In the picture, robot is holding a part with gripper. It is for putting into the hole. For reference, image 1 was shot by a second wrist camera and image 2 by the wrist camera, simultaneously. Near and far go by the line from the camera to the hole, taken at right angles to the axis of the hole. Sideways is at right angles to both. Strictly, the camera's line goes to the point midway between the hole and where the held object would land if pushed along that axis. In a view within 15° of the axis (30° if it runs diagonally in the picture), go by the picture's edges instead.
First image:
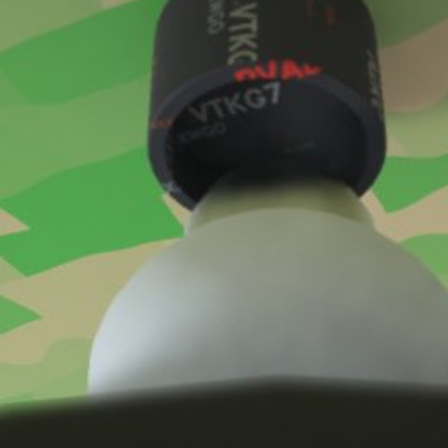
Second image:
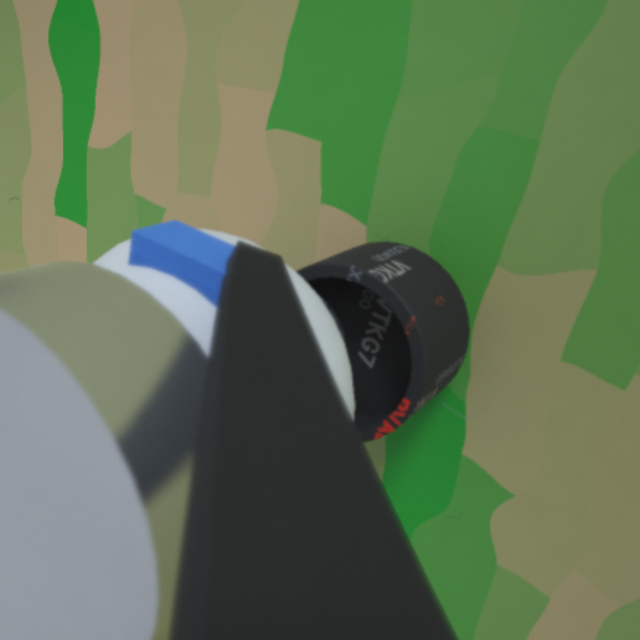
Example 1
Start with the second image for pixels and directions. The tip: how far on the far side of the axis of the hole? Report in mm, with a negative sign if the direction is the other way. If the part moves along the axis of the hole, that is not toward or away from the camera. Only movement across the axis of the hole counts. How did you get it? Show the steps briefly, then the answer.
The second image: tip at (289, 345), hole at (333, 357)
The first image: tip at (279, 214), hole at (267, 157)
Let g be the gap along the axis, d the offset away from the second image's camera, and s the offset downward in the second image
s ≈ -6.7 mm
In the second image it looks 6.4 mm out along the axis: 0.54 g + 0.84 d + 0.03 s = 6.4
In the first image it looks 1.9 mm across the axis (right is positive): 0.94 d + 0.34 s = 1.9
Solving: g = 5.3 mm, d = 4.4 mm
=> 4.4

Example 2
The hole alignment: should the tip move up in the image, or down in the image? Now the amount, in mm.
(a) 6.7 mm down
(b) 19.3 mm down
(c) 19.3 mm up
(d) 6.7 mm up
a
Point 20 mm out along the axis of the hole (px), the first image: (268, 258)
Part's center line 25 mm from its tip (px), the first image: (282, 342)
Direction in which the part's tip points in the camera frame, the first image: [-0.02, -0.89, 0.45]
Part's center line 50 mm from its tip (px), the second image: (126, 431)
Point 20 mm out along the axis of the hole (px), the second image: (282, 387)
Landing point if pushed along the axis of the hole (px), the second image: (302, 338)
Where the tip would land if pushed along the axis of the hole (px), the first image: (278, 189)
